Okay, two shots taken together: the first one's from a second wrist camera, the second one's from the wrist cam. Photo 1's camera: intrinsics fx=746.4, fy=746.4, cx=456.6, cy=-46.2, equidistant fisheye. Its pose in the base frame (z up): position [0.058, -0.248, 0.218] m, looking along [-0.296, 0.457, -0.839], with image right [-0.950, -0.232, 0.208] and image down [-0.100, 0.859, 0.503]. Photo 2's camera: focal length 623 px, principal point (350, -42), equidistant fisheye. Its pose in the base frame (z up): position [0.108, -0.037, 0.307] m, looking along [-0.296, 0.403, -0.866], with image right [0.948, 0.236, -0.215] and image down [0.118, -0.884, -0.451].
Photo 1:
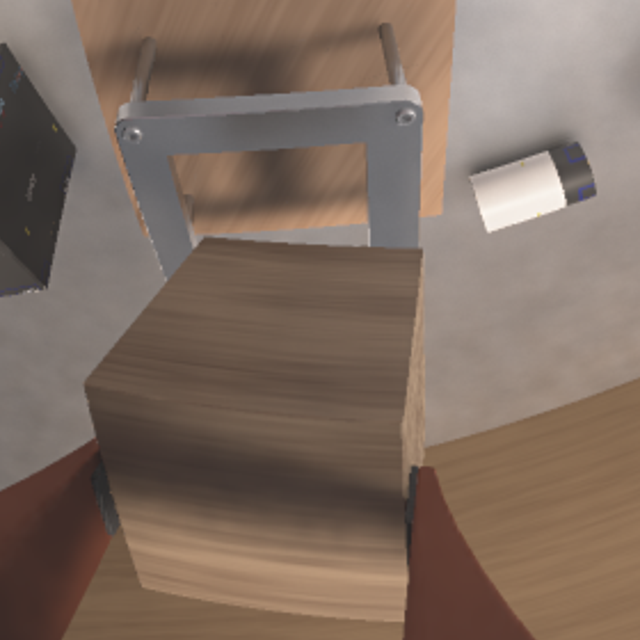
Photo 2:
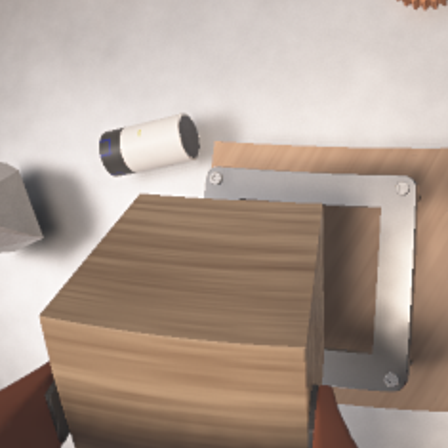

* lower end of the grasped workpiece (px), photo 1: (317, 338)
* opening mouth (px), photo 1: (276, 214)
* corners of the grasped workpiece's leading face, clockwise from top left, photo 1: (205, 235), (423, 247), (425, 424), (226, 410)
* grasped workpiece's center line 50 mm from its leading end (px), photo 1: (278, 448)
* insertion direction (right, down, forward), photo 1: [-0.21, -0.50, 0.84]
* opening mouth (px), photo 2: (302, 275)
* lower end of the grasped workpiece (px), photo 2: (234, 277)
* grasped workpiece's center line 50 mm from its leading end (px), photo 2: (202, 369)
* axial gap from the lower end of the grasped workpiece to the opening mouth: 48 mm
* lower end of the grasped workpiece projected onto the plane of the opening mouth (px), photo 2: (280, 275)
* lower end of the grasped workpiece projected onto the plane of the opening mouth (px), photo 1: (304, 210)
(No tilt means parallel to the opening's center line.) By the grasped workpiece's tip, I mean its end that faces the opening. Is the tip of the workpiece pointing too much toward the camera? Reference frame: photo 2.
No
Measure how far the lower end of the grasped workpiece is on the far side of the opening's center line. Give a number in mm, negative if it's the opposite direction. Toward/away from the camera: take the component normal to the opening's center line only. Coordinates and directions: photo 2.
+9
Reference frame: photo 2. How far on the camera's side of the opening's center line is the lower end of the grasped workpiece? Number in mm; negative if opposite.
-9
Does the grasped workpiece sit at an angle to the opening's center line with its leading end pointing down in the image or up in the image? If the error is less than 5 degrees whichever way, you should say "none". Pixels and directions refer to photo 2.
up
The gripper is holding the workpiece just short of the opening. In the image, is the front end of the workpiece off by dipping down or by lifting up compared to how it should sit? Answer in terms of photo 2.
up
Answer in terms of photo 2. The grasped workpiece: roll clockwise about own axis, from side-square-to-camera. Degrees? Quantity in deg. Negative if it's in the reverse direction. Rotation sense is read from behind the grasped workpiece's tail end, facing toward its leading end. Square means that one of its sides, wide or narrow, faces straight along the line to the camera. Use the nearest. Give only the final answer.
-19
